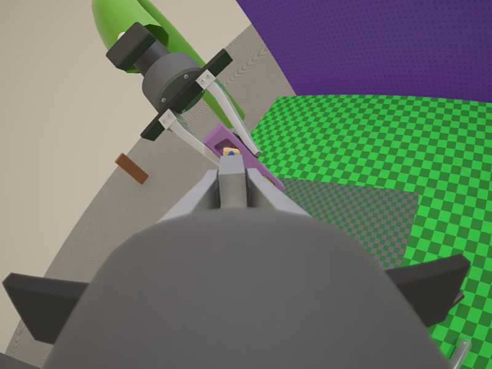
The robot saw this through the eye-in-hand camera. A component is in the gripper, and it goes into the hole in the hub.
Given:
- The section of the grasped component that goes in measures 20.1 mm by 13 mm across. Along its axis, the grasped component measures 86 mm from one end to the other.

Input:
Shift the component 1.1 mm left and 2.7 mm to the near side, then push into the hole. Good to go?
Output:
Not yet. Tilt the component's rear end 3.9° right and 6.5° to the far side, pivoting on its tip. Turn it 40.7° counterclockwise, as seen from its rear end. Then make that move, and guide it straight in.
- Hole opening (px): (227, 149)
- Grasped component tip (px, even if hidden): (231, 158)
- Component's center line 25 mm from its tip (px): (232, 166)
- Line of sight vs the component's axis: 14.0°
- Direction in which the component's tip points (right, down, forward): [-0.06, -0.33, 0.94]
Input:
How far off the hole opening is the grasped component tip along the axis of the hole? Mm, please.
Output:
Unclear from this far: roughly 8 to 33 mm. A closer look would help.
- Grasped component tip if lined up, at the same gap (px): (229, 156)
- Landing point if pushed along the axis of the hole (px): (229, 152)
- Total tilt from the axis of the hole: 7.5°
